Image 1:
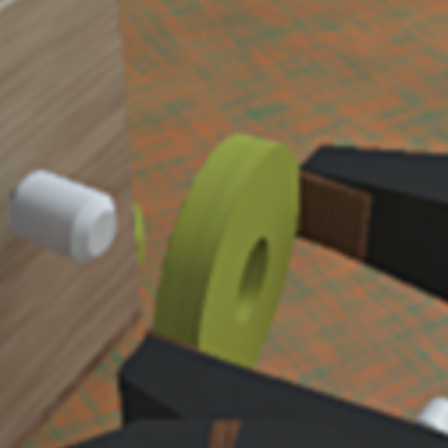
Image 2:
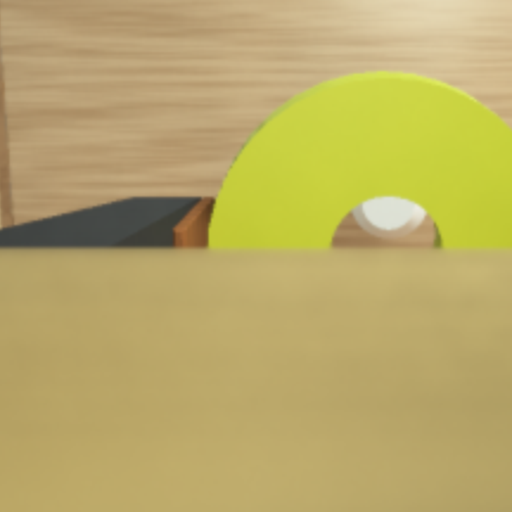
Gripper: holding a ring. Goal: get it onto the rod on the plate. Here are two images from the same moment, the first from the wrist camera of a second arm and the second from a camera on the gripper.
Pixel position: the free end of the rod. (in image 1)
(102, 232)
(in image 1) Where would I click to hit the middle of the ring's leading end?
(209, 267)
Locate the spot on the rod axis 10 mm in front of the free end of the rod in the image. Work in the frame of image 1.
(154, 252)
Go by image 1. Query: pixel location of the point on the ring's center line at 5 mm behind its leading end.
(239, 276)
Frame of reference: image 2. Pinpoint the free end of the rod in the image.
(388, 204)
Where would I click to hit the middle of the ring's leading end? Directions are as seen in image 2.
(382, 235)
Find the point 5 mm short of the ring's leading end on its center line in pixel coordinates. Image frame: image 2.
(385, 246)
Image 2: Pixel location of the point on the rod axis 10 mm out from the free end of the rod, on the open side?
(385, 222)
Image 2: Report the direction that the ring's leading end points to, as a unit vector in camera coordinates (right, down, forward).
[-0.13, -0.14, 0.98]
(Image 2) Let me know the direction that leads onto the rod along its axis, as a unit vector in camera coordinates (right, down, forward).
[0.00, -0.15, 0.99]
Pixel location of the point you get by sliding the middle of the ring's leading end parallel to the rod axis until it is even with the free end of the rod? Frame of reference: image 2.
(389, 195)
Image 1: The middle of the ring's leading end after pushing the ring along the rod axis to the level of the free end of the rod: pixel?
(102, 226)
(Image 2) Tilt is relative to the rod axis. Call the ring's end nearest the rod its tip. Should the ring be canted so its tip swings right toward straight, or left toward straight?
Right
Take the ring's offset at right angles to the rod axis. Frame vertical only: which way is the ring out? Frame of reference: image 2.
Toward the top
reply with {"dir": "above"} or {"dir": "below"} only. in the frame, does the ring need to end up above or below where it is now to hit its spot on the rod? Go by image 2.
{"dir": "below"}
